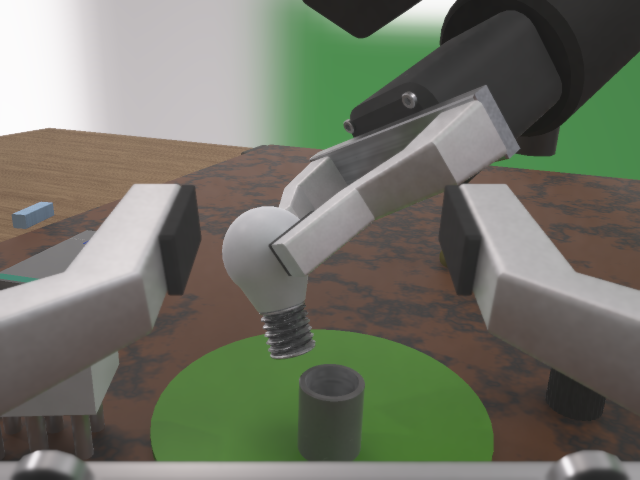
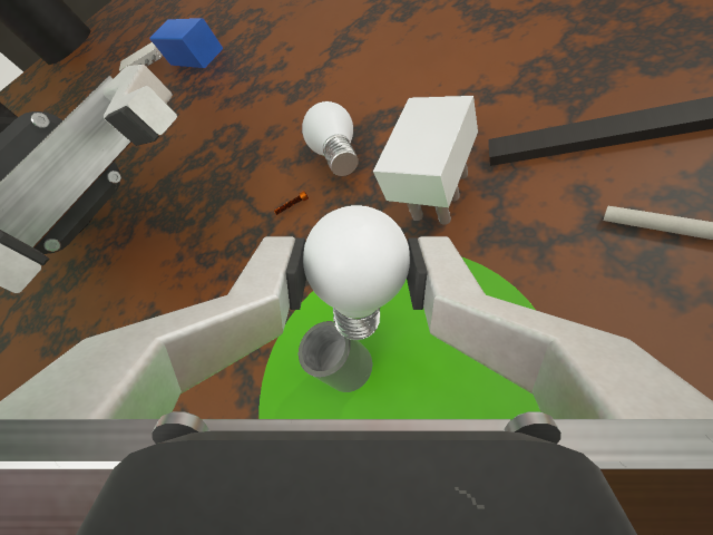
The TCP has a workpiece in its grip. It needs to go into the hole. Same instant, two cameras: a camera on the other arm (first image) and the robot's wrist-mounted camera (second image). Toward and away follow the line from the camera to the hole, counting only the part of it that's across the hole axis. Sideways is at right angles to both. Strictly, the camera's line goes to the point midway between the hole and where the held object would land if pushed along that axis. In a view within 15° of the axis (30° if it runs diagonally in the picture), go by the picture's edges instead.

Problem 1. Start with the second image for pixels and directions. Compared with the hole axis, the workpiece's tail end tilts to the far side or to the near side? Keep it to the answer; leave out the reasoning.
Near side
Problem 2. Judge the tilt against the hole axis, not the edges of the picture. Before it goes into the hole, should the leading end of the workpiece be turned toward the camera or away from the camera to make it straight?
toward
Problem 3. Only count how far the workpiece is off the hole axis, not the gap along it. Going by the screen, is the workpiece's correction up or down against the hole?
The correction is down on the screen.
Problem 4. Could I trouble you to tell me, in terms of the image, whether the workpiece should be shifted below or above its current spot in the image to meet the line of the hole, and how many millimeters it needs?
Below, 12.9 mm
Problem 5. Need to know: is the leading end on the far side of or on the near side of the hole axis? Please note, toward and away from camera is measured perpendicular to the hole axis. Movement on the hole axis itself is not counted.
Near side
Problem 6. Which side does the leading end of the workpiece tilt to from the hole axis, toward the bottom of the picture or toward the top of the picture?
Down
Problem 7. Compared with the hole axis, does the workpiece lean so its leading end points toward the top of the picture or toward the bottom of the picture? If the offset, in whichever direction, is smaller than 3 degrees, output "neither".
Down
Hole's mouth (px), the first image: (331, 380)
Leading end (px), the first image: (293, 351)
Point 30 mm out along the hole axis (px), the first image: (336, 280)
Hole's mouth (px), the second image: (323, 347)
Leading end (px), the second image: (356, 321)
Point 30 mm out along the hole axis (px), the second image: (272, 309)
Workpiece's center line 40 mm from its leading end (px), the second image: (356, 230)
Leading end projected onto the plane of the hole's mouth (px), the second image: (360, 325)
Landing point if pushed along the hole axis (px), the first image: (293, 363)
